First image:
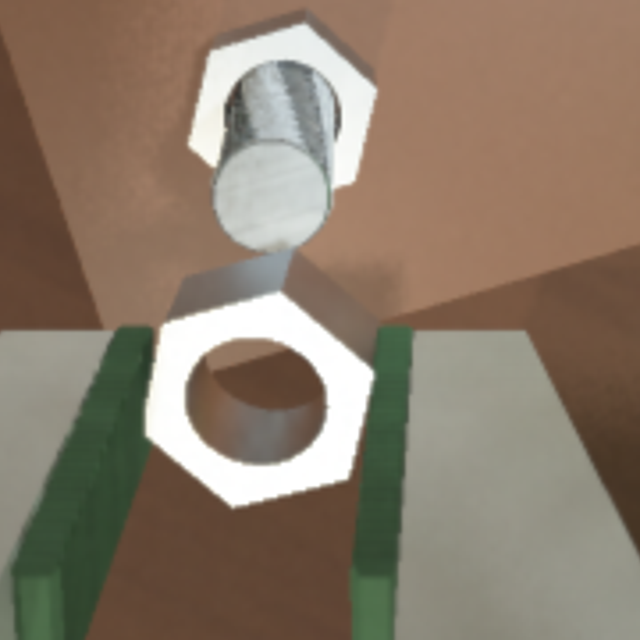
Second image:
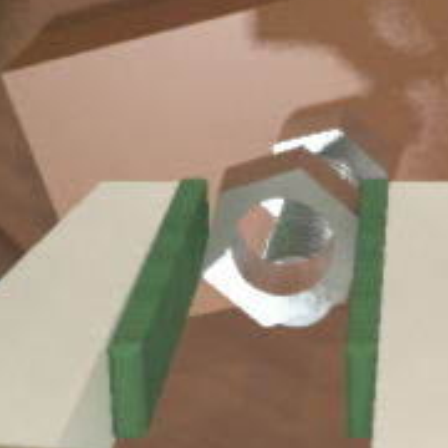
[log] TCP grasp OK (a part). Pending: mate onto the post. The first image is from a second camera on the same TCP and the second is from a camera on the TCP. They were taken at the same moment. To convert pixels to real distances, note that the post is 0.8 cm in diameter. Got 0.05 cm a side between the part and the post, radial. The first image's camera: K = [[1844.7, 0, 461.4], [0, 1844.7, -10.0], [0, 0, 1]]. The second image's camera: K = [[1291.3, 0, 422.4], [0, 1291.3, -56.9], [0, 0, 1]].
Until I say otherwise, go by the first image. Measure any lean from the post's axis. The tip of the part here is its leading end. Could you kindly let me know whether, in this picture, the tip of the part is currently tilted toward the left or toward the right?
The tip is tilted toward the right.
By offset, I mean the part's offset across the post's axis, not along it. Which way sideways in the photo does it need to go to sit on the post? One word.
left
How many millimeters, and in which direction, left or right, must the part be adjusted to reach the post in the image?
1 mm, left
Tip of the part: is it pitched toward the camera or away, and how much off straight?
Toward, 7.6°
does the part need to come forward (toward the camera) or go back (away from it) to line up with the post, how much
forward, 9 mm
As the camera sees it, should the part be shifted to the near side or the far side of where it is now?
the near side
